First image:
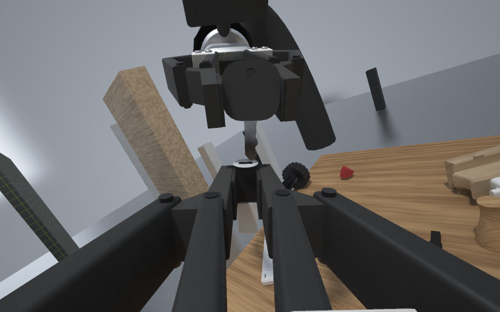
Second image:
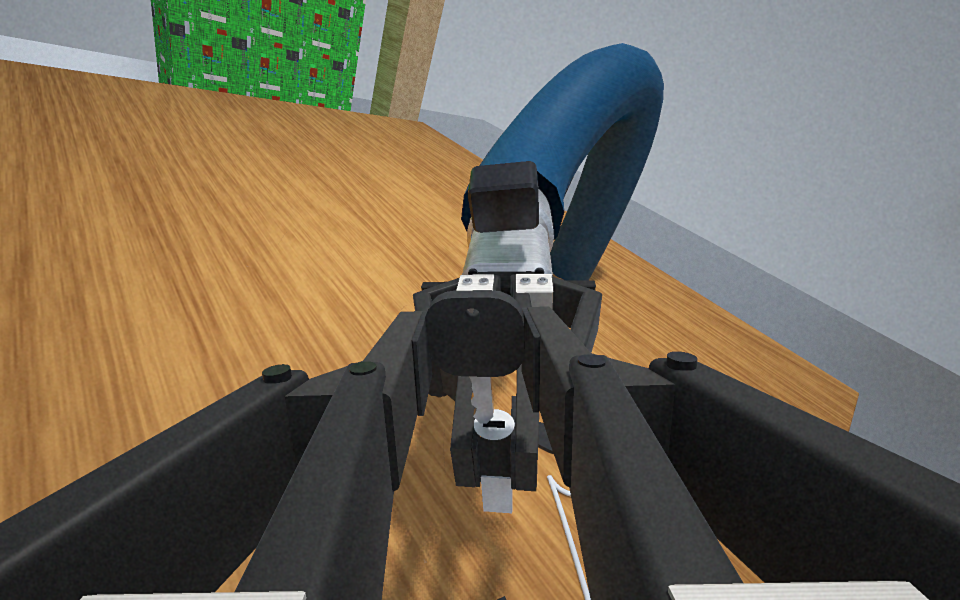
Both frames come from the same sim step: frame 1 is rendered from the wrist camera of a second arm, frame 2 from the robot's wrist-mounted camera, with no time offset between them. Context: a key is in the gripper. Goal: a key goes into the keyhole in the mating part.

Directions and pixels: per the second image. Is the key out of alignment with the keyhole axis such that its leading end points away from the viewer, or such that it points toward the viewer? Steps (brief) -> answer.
If it were straight, the key would be seen about 45° from end-on
It's seen about 43° from end-on
Its back end leans 45 - 43 = 2° toward the viewer, so its leading end points away from the viewer
Final answer: Away
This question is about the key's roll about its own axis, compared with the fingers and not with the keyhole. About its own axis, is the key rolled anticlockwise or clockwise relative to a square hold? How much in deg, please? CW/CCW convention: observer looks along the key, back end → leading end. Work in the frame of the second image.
8 degrees clockwise
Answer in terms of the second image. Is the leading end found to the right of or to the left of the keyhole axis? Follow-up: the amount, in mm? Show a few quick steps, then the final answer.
Leading end at x=483, y=420, keyhole at x=494, y=424
Gap along the axis ≈ 1.7 mm
Pushed straight in, it lands at x=483, y=424
Its miss has a component of 10.1 px to the left
Scale that way ≈ 3.24 px/mm
Offset = 10.1 / 3.24 = 3.1 mm
Final answer: 3.1 mm left
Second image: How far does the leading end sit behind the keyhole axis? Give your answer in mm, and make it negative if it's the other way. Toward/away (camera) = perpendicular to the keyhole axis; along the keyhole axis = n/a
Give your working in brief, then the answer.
The second image: leading end at x=483, y=420, keyhole at x=494, y=424
The first image: leading end at x=251, y=159, keyhole at x=245, y=163
Let g be the gap along the axis, d the offset away from the second image's camera, and s the offset to the right in the second image
s ≈ -3.1 mm
In the second image it looks 1.2 mm out along the axis: 0.69 g + 0.72 d + 0.01 s = 1.2
In the first image it looks 1.6 mm out along the axis: 0.94 g - 0.34 d - 0.04 s = 1.6
Solving: g = 1.6 mm, d = 0.2 mm
Final answer: 0.2
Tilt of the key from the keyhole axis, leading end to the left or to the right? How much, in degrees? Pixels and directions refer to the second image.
1 degree right
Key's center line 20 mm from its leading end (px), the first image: x=251, y=118
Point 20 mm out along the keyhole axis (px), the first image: x=244, y=122
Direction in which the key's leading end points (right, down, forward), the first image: [0.03, 0.96, 0.28]
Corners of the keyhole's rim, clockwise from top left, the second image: x=483, y=420, x=505, y=420, x=504, y=428, x=482, y=427
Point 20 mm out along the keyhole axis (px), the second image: x=491, y=372
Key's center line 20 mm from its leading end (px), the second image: x=478, y=370
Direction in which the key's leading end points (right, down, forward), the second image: [0.09, 0.86, 0.50]
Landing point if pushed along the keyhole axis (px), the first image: x=251, y=162
